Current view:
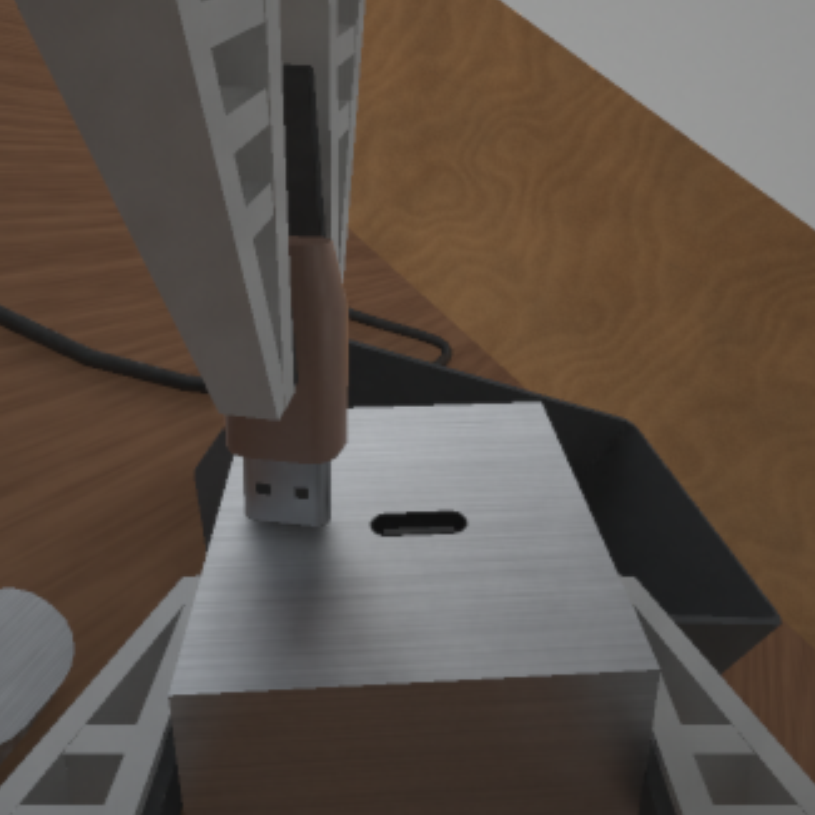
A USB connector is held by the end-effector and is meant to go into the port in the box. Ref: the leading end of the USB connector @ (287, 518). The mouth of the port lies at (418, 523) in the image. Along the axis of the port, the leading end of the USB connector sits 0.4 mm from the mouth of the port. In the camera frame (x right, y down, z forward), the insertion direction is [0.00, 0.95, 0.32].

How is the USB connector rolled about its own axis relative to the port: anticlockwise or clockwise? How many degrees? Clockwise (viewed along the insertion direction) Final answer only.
Clockwise, 14°
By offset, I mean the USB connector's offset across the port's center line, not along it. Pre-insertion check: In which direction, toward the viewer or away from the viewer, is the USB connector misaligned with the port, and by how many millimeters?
Away from the viewer, 1 mm
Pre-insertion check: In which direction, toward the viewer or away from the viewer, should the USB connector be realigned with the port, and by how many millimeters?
Toward the viewer, 1 mm
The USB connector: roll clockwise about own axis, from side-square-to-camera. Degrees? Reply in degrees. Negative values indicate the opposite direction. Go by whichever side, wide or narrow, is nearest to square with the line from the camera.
+20
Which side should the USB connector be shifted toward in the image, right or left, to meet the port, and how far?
Right, 12 mm
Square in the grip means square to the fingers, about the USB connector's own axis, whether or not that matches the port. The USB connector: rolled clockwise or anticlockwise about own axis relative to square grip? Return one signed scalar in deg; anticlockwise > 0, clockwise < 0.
0
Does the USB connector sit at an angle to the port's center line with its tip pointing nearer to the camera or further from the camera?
Nearer
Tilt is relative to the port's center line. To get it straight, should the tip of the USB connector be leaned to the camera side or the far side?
Lean it 9° to the far side.
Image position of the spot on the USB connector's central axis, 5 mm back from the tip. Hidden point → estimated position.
(287, 467)
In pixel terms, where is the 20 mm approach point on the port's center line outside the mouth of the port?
(420, 325)
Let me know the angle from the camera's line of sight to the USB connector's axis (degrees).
61°
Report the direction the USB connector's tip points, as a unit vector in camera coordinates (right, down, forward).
[-0.02, 0.99, 0.16]
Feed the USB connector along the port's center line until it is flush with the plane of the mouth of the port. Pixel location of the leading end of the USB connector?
(287, 521)
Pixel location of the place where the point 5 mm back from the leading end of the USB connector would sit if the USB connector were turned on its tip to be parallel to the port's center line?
(284, 472)
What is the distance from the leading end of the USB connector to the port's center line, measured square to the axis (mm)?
12 mm
